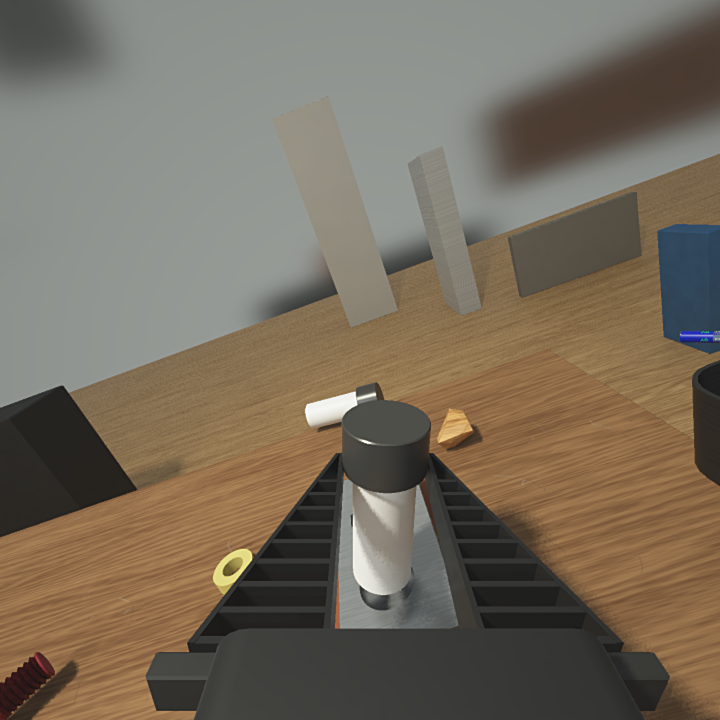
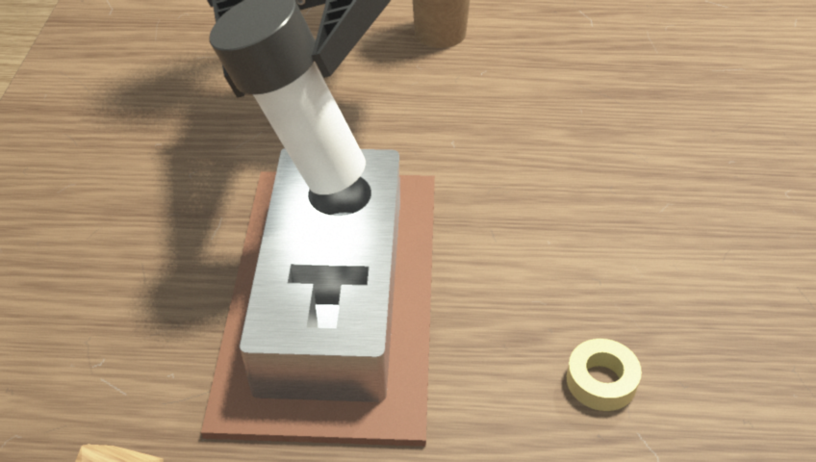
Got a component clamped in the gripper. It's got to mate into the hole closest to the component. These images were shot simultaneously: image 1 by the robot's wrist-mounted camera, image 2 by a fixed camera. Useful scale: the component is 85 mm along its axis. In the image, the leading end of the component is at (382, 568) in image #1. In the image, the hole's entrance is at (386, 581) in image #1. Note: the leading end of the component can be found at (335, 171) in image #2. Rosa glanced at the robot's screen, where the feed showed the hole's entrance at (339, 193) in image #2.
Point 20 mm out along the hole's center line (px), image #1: (374, 554)
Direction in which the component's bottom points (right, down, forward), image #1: [0.00, 0.93, 0.36]
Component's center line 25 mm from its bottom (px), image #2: (313, 131)
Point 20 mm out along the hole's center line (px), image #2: (336, 161)
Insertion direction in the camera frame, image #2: [0.01, 0.69, 0.72]
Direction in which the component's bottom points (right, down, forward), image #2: [0.34, 0.67, 0.66]
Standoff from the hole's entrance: 12.1 mm
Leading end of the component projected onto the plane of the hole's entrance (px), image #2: (337, 190)
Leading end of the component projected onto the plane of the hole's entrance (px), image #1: (389, 584)
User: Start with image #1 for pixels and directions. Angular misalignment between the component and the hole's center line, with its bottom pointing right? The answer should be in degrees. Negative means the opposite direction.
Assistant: -19
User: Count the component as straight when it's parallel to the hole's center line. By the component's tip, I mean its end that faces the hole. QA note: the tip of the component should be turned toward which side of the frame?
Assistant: Right
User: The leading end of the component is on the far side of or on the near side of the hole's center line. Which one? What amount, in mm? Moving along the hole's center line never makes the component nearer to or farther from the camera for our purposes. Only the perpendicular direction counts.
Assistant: 2.1 mm to the near side
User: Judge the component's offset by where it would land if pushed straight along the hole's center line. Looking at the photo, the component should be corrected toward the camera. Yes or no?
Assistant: No
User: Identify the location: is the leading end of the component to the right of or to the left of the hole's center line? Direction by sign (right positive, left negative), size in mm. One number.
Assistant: 0.7
